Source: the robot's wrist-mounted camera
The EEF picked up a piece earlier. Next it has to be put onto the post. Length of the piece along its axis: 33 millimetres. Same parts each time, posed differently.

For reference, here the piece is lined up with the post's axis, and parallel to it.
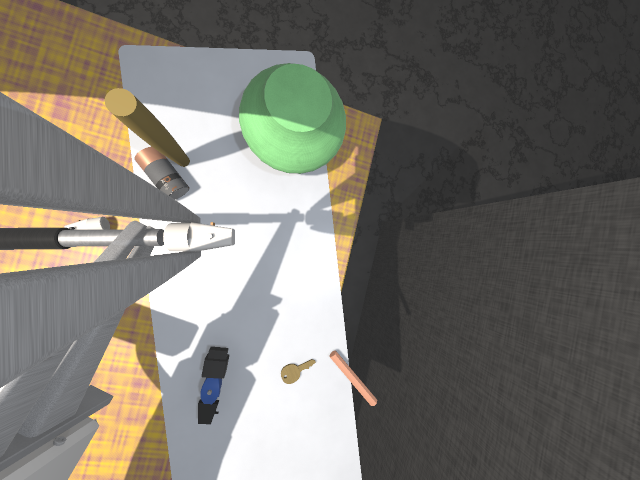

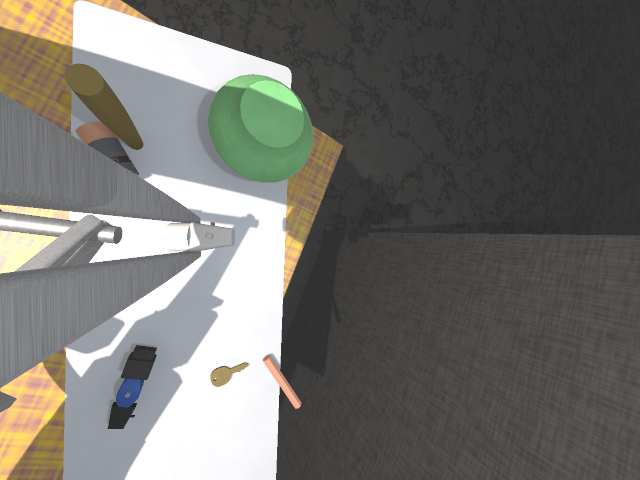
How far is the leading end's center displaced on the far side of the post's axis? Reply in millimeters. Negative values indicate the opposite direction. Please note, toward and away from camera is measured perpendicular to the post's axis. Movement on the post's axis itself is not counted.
-2.6
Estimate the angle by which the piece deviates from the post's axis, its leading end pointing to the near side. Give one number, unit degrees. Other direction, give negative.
-14
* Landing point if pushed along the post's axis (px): x=116, y=230
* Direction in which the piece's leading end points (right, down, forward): [-1.00, 0.01, -0.03]

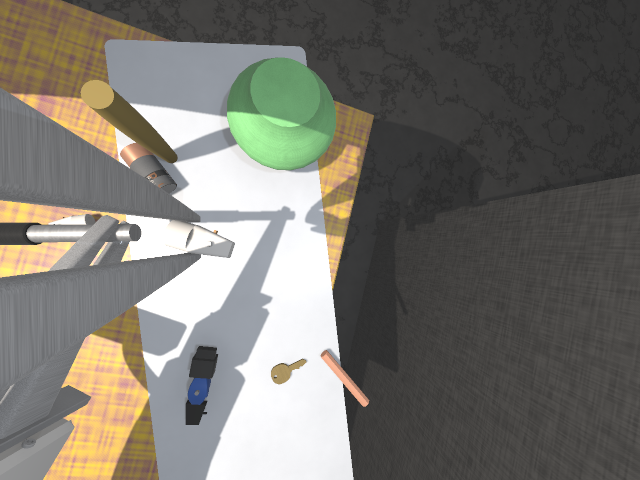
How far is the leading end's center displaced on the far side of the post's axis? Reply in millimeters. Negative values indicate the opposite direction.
4.2
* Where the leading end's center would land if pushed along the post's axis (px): x=140, y=232
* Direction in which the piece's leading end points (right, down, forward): [-0.96, -0.29, -0.03]
